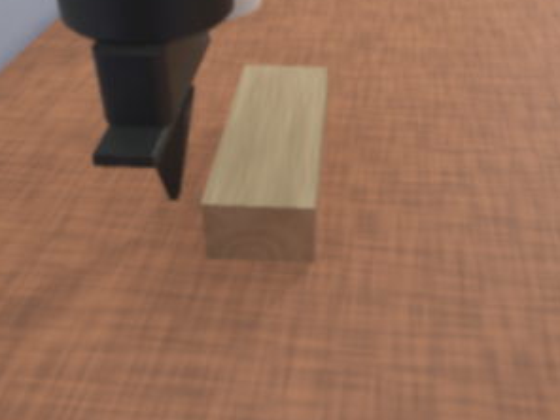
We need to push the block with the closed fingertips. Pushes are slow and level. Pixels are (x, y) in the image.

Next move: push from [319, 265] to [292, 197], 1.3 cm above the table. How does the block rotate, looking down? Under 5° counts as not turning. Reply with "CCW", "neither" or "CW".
neither

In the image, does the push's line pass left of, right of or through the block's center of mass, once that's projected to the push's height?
Through it

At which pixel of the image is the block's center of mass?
[274, 150]

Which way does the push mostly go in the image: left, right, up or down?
up
